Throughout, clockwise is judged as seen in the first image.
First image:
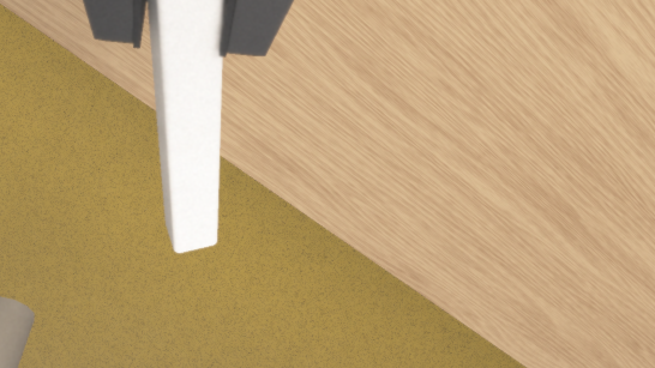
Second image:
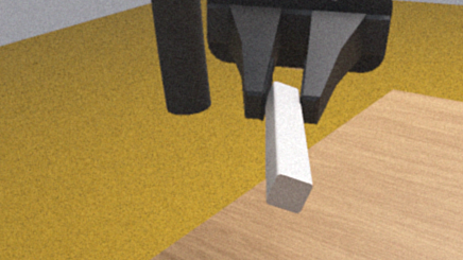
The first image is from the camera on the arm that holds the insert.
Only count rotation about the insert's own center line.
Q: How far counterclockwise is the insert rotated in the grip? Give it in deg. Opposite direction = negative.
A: 18
